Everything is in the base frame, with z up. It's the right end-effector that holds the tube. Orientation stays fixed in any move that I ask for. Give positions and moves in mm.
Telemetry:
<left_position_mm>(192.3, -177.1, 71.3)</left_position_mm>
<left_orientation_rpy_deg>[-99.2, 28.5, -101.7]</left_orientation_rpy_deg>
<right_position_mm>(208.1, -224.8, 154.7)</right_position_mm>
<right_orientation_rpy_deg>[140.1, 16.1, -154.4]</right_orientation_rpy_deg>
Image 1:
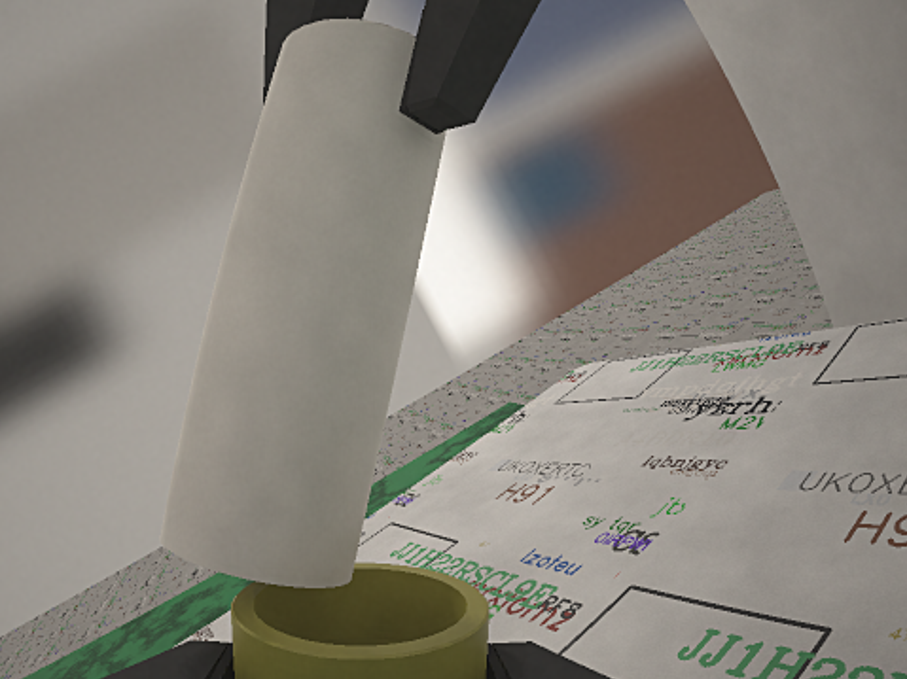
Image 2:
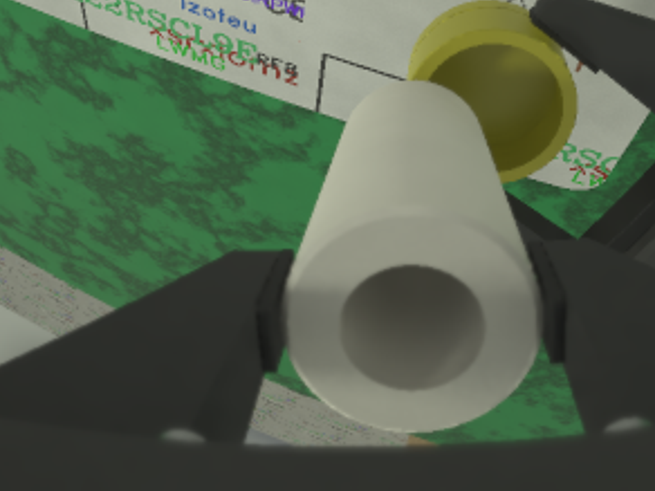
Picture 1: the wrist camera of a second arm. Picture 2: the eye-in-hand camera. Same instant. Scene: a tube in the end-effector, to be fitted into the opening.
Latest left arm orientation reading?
[-99.2, 28.5, -101.7]
